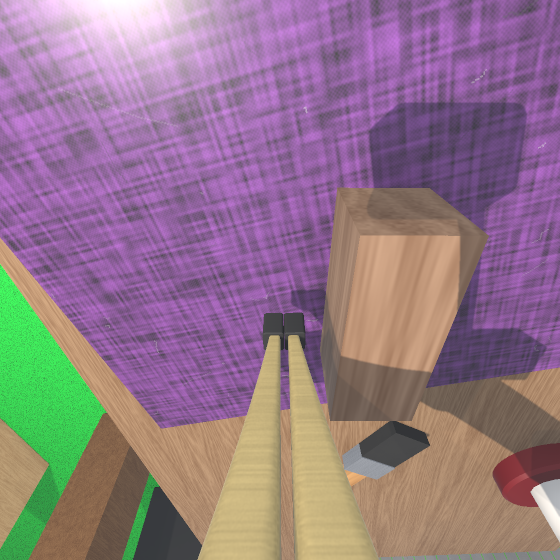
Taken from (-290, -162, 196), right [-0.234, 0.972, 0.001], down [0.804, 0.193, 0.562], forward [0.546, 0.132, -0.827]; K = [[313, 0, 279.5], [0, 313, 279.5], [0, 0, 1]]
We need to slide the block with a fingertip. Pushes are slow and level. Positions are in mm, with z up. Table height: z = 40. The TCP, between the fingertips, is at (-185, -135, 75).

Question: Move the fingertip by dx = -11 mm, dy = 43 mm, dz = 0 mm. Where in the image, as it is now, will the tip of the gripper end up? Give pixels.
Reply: (369, 320)

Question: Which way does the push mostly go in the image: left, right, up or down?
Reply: right

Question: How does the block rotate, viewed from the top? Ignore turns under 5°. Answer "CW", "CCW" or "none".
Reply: none

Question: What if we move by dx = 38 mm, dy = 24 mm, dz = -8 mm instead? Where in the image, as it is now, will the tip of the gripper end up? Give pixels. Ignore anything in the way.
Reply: (306, 364)

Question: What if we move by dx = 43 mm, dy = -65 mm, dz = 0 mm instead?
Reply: (152, 357)
